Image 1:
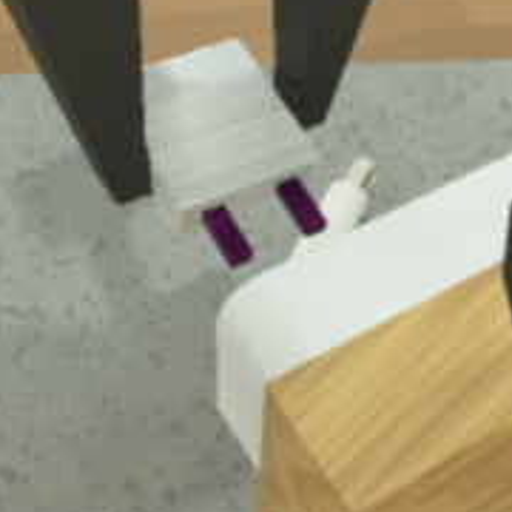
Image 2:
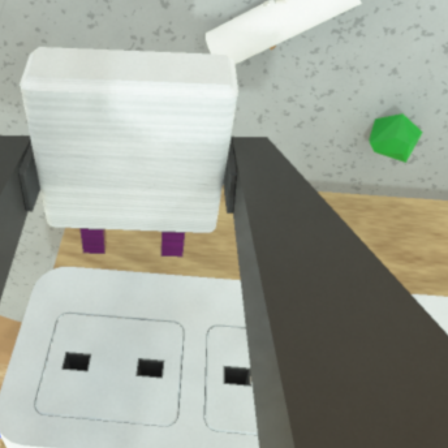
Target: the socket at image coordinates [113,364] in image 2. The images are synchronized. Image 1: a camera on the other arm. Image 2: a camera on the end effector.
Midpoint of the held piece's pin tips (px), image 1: (281, 246)
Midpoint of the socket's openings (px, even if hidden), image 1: (336, 295)
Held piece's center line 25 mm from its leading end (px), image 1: (234, 174)
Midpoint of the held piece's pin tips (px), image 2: (133, 250)
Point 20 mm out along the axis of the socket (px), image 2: (109, 328)
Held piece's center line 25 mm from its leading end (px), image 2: (132, 192)
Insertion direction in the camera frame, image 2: [-0.02, 0.73, 0.68]
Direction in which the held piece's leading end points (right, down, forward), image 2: [-0.04, 0.69, 0.72]
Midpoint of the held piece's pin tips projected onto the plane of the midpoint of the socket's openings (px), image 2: (135, 307)
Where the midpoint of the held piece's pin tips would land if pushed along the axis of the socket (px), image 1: (343, 332)
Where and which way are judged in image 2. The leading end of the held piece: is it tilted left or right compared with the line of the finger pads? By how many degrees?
3° left
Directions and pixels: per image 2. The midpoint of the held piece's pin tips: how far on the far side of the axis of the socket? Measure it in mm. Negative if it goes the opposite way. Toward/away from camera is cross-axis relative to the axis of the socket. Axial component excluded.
19
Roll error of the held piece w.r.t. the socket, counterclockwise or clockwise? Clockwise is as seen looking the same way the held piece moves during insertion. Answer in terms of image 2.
Counterclockwise
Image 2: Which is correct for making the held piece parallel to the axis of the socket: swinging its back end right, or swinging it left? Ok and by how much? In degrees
1° left
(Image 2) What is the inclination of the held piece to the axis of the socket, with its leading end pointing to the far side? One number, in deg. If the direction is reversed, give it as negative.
3
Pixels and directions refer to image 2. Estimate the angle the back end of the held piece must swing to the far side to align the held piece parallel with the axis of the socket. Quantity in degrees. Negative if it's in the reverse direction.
3
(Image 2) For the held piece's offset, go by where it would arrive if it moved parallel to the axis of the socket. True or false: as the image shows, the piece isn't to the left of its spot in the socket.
True
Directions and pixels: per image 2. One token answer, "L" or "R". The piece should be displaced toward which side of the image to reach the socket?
L
